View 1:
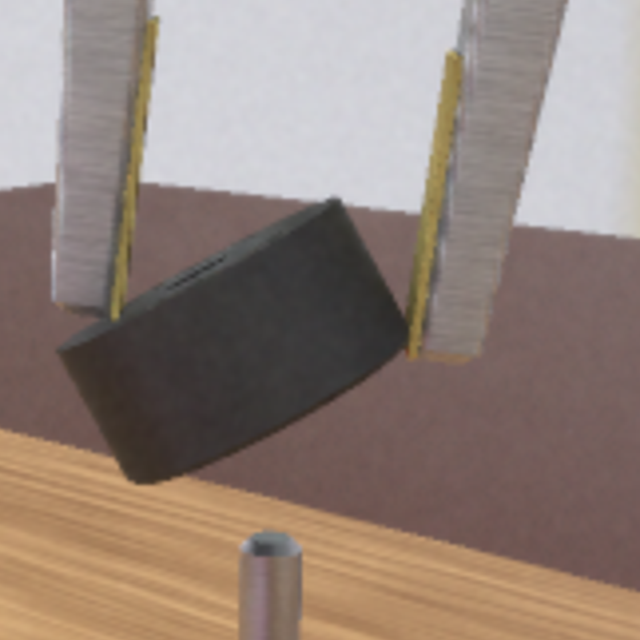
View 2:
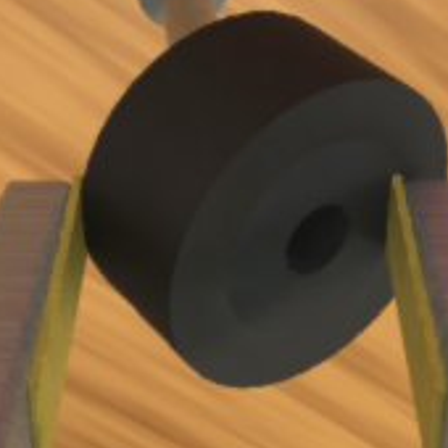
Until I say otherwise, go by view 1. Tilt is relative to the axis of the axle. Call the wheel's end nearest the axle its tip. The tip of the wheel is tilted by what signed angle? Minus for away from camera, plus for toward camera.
+5°
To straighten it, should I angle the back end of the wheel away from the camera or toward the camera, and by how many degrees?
Toward the camera, 5 degrees
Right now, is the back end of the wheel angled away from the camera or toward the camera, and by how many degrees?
Away from the camera, 5 degrees
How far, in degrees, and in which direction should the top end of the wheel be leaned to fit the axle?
29° to the right
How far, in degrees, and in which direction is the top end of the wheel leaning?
29° to the left
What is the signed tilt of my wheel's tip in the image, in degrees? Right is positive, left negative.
29°
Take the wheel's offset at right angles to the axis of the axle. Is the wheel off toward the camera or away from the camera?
away from the camera
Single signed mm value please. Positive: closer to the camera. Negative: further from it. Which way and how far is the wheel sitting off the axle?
-3.1
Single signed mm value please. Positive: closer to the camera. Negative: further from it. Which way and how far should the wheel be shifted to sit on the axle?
3.1
